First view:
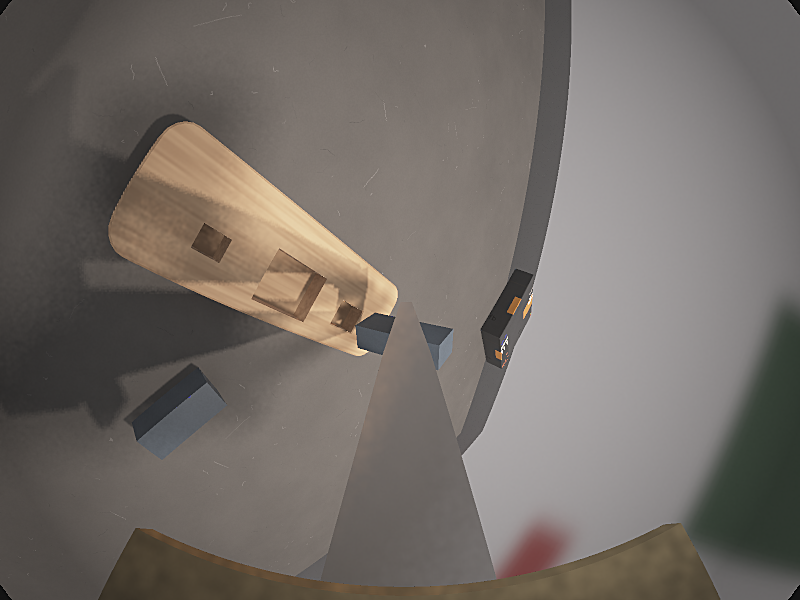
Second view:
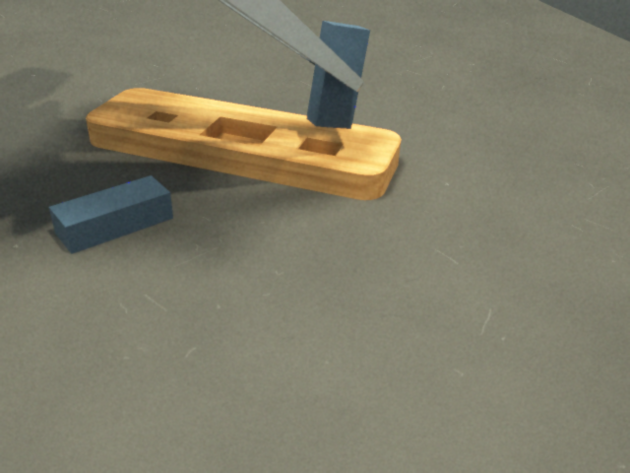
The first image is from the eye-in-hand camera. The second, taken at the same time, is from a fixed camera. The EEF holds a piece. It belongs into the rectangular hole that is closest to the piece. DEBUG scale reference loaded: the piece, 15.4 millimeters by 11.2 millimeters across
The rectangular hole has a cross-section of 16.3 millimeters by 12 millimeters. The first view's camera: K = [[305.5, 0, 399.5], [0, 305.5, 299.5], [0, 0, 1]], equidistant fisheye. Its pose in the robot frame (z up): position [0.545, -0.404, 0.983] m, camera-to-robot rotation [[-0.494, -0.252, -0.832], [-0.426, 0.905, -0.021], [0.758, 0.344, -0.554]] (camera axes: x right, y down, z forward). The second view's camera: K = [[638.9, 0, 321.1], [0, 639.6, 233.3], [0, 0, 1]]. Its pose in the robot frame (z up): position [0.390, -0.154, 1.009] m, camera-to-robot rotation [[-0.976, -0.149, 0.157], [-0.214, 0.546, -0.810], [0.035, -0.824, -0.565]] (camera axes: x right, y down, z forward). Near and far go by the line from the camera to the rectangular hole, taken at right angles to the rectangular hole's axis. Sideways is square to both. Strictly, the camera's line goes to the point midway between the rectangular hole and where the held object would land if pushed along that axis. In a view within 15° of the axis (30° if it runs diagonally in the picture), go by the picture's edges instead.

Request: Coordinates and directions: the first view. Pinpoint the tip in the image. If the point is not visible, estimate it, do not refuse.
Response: [366, 329]

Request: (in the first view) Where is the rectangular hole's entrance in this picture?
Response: [347, 317]

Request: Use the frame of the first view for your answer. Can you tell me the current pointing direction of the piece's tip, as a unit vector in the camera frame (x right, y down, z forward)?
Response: [-0.87, -0.16, 0.46]

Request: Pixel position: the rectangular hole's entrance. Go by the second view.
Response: [320, 145]

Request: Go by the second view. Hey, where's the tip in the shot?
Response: [328, 123]

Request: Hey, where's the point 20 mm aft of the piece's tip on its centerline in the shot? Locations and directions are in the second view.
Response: [337, 74]

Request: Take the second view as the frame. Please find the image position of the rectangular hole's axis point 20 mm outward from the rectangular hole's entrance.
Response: [322, 100]

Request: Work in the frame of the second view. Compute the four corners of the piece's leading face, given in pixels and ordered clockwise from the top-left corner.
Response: [306, 118], [340, 121], [351, 129], [316, 126]

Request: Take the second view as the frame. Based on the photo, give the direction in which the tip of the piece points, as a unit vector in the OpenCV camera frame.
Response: [-0.17, 0.91, 0.39]

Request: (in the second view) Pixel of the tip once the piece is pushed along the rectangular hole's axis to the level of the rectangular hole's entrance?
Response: [327, 147]

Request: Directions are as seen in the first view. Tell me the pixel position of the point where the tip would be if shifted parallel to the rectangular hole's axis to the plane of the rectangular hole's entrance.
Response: [350, 320]

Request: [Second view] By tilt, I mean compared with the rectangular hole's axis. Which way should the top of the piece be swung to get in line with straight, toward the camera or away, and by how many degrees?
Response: Toward the camera, 12°

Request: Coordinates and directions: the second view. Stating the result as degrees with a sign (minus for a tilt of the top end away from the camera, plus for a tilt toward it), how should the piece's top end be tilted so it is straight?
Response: +12°

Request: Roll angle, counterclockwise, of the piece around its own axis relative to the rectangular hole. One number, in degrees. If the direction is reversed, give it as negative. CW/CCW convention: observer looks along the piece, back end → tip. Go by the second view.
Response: 39

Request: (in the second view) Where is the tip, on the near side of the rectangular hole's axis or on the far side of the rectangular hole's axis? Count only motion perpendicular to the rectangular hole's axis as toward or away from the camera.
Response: Near side

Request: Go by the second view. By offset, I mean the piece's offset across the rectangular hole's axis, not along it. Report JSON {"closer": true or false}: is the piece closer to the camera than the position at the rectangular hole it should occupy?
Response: {"closer": true}

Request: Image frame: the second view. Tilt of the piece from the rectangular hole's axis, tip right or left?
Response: Left

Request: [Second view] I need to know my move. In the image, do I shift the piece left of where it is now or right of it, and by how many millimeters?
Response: Left of it, 2.9 mm

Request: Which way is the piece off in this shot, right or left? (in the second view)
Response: It's off to the right.

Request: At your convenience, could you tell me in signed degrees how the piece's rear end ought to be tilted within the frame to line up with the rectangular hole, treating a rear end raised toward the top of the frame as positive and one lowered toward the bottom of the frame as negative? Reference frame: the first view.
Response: -13°

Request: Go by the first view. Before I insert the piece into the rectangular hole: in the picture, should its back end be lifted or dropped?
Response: Dropped
